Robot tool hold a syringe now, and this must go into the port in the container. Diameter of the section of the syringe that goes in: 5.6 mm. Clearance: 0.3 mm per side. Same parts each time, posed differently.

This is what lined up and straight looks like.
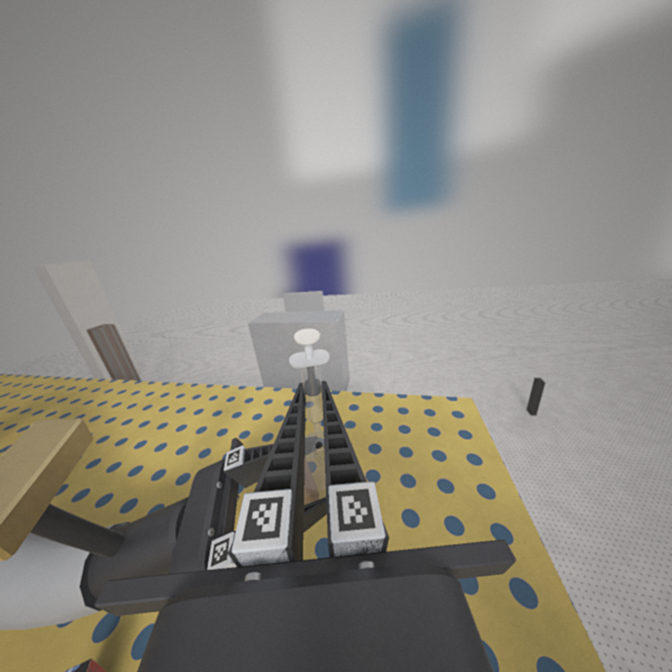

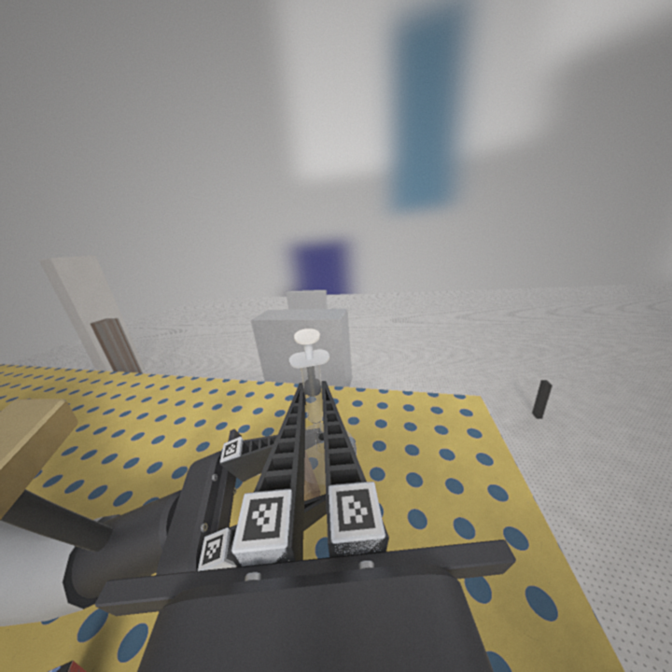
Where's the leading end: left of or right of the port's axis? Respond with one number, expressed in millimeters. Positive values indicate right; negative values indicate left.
-3.2
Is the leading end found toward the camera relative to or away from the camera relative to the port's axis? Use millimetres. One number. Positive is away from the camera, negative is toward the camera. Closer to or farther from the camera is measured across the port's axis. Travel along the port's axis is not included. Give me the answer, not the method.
5.8

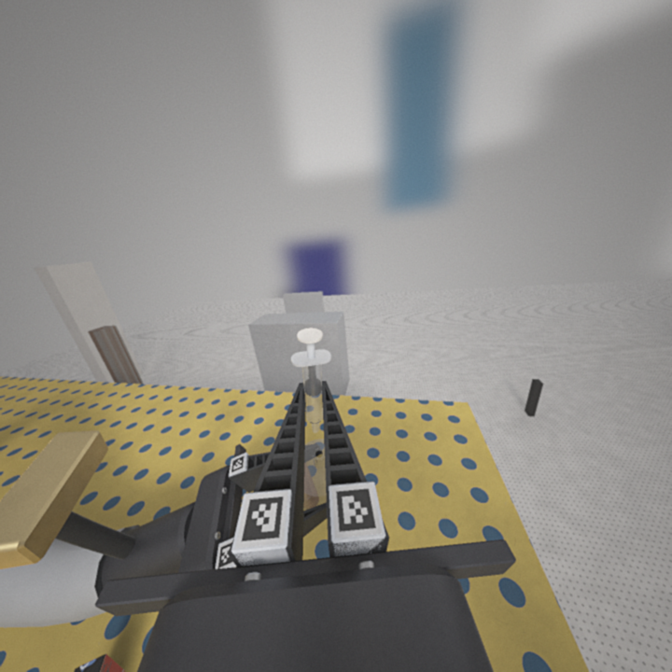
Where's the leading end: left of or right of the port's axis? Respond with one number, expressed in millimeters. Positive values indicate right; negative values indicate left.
-0.5
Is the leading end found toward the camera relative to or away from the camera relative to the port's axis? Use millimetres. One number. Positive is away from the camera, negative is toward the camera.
-3.7

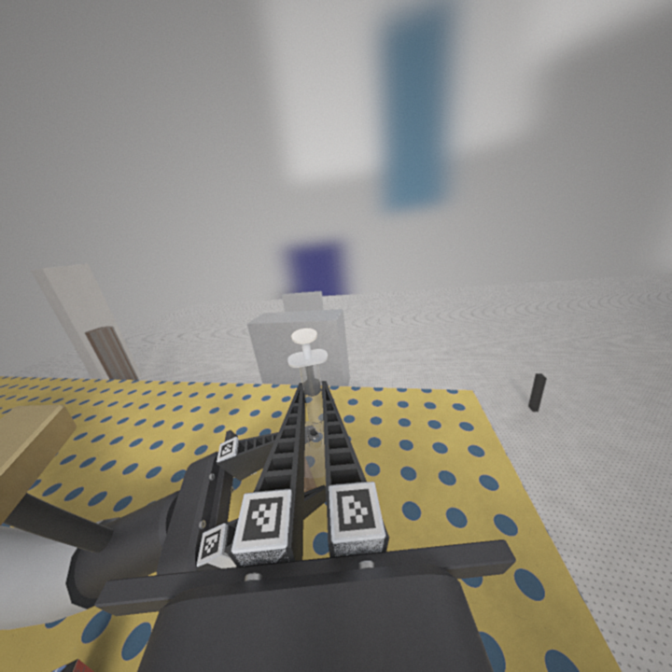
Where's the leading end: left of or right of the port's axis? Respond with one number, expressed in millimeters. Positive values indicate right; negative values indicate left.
3.8
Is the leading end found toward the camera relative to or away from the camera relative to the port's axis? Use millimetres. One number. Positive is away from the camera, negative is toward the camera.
-1.7

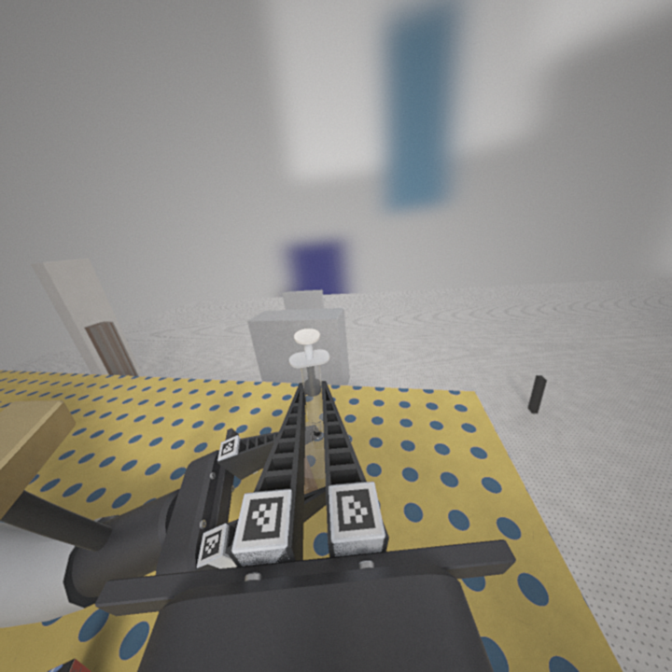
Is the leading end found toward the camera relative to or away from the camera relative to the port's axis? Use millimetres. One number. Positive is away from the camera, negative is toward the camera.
1.4

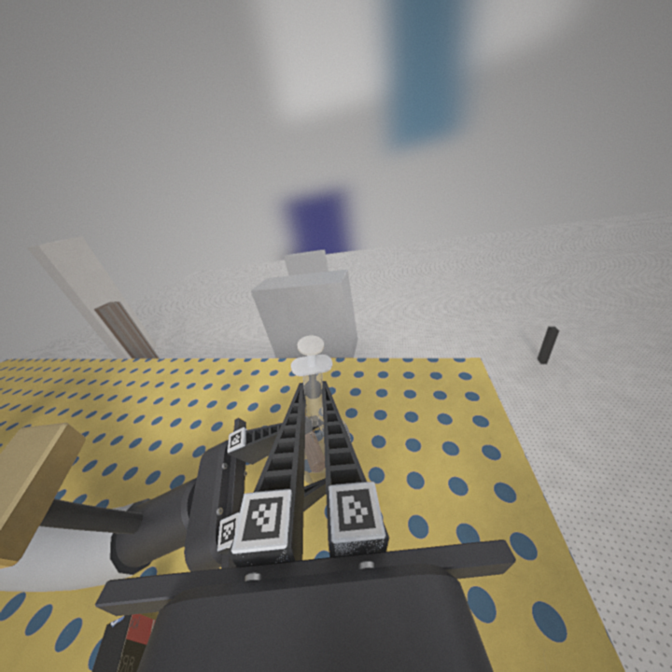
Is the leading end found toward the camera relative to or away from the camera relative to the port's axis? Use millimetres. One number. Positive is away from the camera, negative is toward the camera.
3.0
